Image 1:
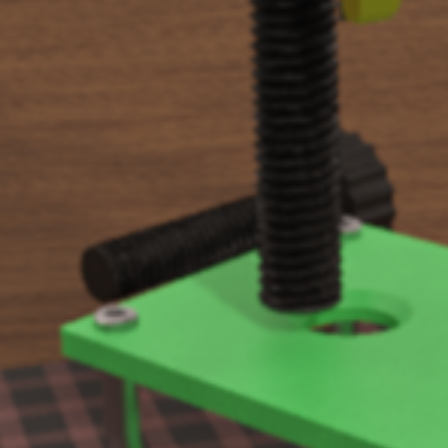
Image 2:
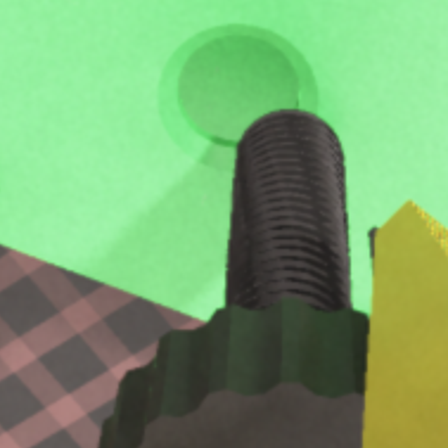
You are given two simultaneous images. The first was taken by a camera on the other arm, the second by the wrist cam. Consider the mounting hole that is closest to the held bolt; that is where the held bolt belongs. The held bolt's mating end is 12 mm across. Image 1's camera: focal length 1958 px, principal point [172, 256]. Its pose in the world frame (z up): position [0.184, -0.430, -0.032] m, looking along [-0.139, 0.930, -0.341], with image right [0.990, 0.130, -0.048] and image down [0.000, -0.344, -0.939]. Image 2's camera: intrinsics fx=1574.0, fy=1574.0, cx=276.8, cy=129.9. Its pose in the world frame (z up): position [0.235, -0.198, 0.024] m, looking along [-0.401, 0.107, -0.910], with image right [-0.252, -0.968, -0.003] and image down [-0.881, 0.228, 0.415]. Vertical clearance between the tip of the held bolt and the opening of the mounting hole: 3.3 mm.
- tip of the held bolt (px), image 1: [301, 300]
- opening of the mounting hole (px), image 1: [350, 311]
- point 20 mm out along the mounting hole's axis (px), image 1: [348, 173]
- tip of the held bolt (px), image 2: [289, 156]
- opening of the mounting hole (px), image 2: [237, 99]
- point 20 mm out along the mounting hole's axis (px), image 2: [232, 181]
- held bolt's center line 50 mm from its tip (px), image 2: [286, 427]
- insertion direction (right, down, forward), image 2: [0.00, -0.41, 0.91]
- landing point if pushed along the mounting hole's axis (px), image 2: [289, 143]
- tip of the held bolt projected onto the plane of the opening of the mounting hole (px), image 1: [301, 323]
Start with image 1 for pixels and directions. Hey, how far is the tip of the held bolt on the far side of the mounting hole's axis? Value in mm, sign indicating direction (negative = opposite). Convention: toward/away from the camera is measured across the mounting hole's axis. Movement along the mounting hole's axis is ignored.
-3.7
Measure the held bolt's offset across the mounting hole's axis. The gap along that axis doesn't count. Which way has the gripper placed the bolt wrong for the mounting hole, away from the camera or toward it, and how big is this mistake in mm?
Toward the camera, 3.7 mm.
